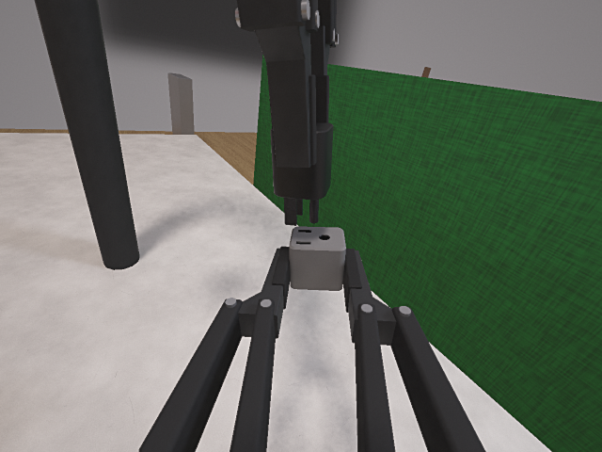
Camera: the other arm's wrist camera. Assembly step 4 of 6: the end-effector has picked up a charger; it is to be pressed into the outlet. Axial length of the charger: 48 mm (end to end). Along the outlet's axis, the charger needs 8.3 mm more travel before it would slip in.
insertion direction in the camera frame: [0.01, 0.88, 0.48]
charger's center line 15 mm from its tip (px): (303, 194)

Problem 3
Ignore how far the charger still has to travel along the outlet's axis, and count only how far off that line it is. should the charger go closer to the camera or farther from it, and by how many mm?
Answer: closer to the camera, 3.2 mm

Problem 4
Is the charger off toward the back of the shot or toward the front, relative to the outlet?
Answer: Toward the back
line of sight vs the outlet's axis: 60 degrees
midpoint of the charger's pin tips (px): (303, 220)
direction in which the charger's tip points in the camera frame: [0.01, 0.88, 0.48]
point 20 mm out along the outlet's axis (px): (314, 203)
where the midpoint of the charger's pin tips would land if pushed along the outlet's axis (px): (303, 234)

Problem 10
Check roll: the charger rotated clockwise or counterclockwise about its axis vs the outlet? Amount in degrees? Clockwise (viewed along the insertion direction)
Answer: 10 degrees clockwise

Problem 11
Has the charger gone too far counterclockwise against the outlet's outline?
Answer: No
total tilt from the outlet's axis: 0 degrees
